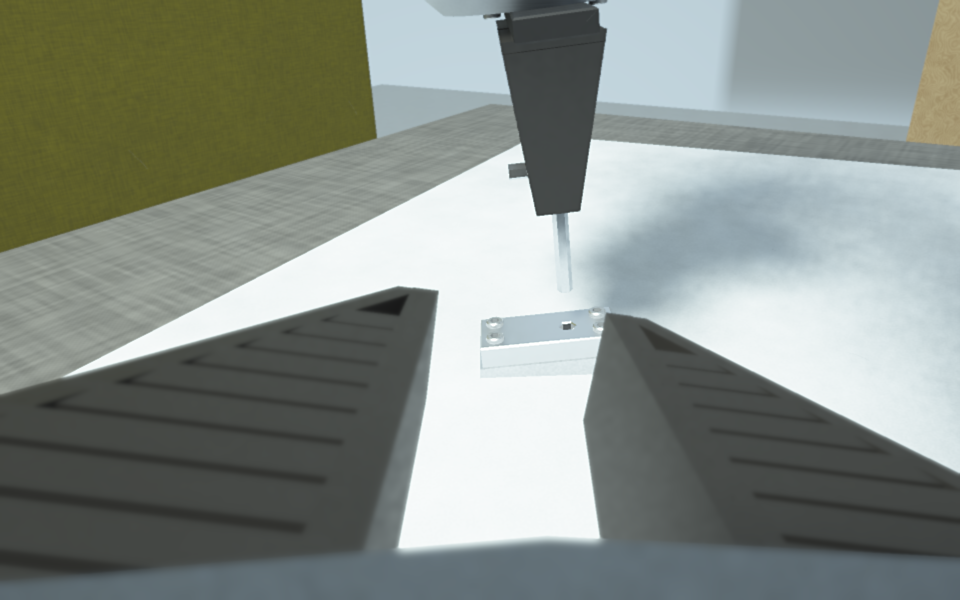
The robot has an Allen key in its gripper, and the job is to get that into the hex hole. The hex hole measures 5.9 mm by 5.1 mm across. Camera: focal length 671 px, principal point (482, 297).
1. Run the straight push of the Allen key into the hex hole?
Yes. It's lined up and straight, so guide it straight in.
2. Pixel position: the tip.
(565, 290)
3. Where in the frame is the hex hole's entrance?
(567, 325)
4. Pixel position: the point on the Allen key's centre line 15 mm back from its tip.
(562, 251)
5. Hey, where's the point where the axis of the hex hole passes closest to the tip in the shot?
(564, 290)
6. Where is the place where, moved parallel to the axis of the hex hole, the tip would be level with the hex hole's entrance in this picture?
(567, 325)
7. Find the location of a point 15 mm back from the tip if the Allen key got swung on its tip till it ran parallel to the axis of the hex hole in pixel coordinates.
(562, 251)
